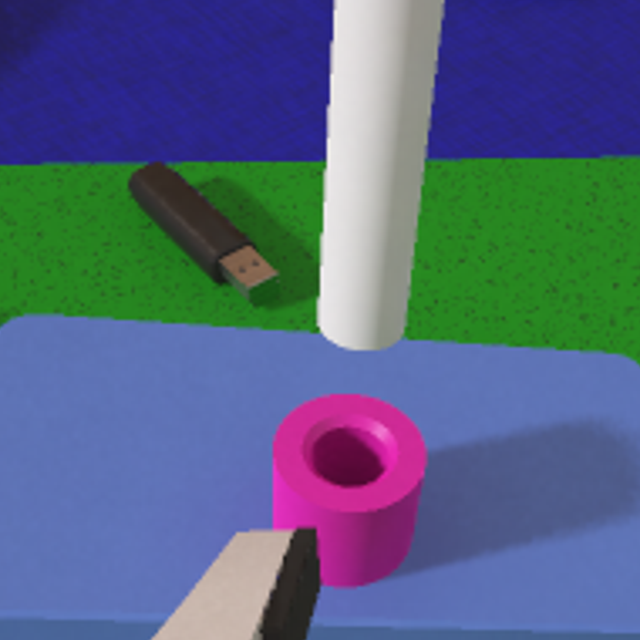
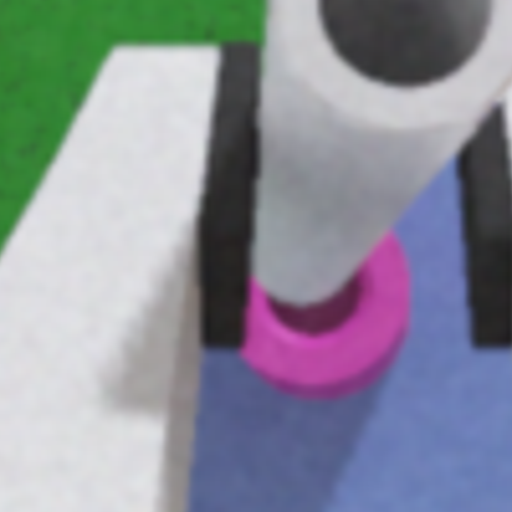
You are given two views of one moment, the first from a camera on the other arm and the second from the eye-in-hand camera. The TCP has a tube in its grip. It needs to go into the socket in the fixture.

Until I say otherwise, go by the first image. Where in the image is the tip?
[361, 323]

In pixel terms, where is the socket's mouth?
[350, 450]

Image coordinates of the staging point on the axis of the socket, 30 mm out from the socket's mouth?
[364, 303]

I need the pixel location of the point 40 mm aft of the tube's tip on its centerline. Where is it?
[387, 22]

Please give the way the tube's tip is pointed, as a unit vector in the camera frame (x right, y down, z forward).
[-0.16, 0.69, 0.71]

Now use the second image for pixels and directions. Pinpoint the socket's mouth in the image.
[312, 286]

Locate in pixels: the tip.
[301, 249]

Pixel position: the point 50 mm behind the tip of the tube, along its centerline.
[320, 204]

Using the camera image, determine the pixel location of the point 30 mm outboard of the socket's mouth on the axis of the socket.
[298, 243]

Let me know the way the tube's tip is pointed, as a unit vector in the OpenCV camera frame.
[-0.06, 0.19, 0.98]

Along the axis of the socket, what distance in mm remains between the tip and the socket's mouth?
26 mm

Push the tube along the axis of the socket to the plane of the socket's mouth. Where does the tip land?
[313, 286]

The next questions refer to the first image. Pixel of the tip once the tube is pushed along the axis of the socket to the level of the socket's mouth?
[349, 450]

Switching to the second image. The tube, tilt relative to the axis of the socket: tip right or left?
Left

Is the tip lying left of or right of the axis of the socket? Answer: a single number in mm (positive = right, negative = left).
0

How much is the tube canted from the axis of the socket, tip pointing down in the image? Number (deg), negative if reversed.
-5
